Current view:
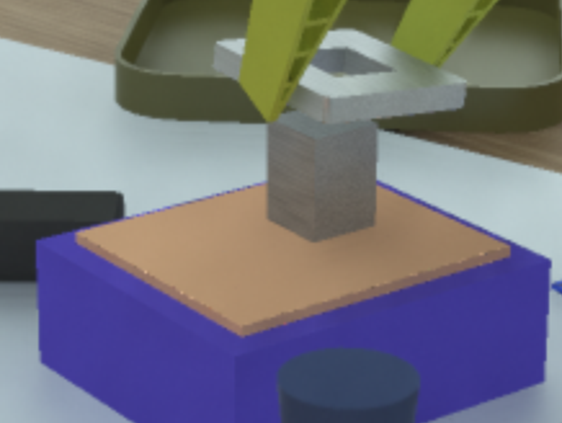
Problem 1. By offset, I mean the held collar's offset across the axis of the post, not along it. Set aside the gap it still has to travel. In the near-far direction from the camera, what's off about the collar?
It's too far from the camera.
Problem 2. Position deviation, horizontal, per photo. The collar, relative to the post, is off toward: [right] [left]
Right
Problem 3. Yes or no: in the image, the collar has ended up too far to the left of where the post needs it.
No
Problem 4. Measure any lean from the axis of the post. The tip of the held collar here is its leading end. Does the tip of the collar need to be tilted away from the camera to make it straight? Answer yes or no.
yes
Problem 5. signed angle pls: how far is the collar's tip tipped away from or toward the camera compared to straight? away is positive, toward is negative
-2°
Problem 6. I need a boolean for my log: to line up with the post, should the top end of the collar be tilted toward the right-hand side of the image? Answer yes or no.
no
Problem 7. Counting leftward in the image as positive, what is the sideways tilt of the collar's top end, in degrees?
-7°
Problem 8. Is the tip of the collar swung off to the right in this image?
No.
